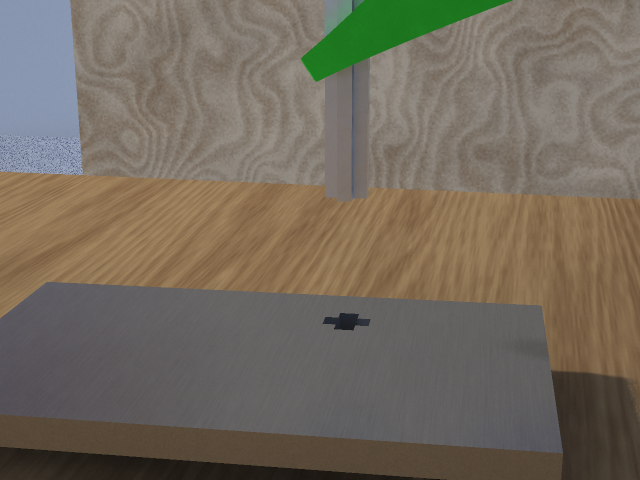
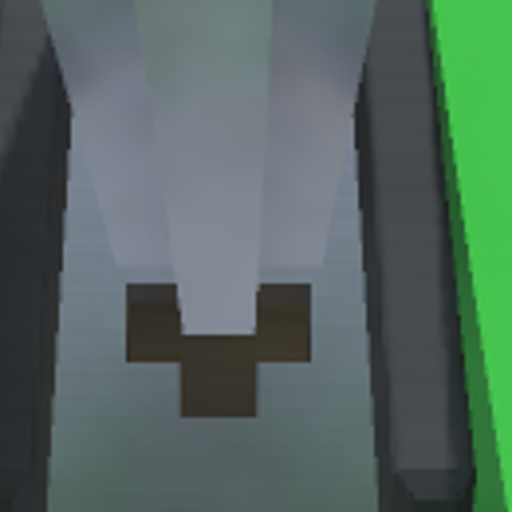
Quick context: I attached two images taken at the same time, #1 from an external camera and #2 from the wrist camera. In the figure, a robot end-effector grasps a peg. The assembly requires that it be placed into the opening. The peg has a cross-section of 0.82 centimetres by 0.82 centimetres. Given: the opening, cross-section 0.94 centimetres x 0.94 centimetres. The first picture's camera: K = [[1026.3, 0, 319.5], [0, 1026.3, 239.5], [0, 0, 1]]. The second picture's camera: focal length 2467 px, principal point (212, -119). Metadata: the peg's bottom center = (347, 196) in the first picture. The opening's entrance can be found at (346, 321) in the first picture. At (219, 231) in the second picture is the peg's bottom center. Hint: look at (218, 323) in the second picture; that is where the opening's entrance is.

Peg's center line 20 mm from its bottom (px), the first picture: (347, 94)
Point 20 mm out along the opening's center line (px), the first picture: (346, 226)
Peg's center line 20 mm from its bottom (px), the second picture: (215, 124)
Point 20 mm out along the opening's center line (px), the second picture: (219, 257)
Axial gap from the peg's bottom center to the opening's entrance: 26.2 mm
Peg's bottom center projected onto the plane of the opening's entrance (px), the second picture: (217, 323)
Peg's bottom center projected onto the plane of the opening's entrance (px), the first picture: (346, 321)
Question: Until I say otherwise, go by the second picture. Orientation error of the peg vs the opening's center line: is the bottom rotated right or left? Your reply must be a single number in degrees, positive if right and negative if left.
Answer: 1
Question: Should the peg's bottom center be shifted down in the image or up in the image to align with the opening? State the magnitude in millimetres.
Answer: 0.0 mm
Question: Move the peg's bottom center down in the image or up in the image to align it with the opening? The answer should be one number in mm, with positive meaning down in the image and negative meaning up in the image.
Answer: 0.0
